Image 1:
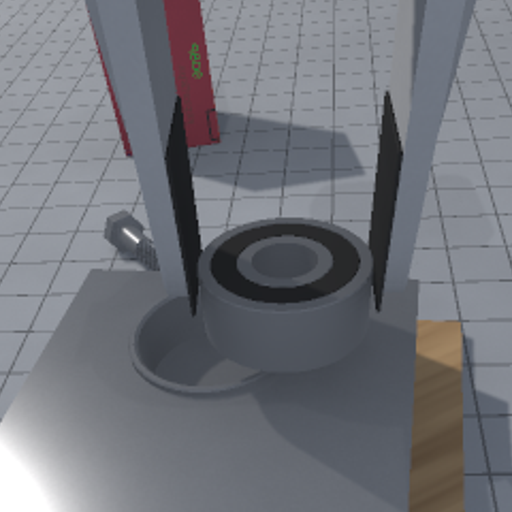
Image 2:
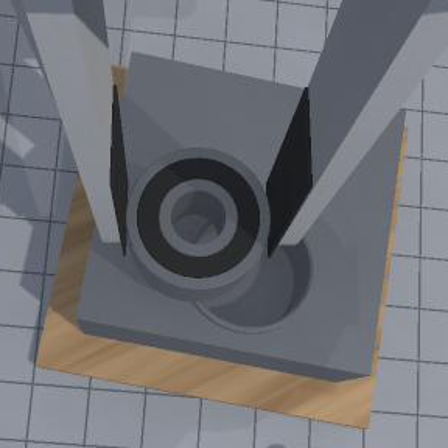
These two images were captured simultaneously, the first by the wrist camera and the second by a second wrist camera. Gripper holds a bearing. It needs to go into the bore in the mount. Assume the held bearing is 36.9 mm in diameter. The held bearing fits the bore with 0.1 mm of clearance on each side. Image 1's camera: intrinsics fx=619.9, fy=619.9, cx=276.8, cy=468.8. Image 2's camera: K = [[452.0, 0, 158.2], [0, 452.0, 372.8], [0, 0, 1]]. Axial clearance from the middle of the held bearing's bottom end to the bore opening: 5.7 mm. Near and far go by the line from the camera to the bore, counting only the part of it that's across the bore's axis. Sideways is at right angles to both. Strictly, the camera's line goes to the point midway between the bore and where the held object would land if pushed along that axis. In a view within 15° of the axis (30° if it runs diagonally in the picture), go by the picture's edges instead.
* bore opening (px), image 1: (213,330)
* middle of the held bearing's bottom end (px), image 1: (286,319)
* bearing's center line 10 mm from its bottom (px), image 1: (285,280)
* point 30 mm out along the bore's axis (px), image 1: (189,212)
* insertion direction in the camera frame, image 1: [0.08, 0.62, 0.78]
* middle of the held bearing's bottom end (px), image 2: (193,238)
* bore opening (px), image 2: (250,264)
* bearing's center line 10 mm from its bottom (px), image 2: (196,224)
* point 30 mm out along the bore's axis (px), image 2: (283,220)
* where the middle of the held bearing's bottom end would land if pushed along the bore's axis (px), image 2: (190,246)
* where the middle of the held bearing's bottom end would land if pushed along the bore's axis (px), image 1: (288,339)

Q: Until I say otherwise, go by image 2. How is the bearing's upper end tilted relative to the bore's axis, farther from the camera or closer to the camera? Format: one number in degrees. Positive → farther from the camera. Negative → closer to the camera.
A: -3

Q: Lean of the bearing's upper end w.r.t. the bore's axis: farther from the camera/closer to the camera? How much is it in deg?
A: 3 degrees closer

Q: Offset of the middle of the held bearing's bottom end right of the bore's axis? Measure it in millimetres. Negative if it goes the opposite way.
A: -18.4

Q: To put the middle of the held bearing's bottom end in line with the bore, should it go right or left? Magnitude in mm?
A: 18.4 mm right

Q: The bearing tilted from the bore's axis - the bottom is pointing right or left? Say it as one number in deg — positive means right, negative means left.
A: 1
